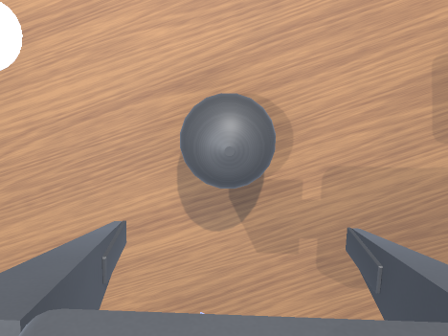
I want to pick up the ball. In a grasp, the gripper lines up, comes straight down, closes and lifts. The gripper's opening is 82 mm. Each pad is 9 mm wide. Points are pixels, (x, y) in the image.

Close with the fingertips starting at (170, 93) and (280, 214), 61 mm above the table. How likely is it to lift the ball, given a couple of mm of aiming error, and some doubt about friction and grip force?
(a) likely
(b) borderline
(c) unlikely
c
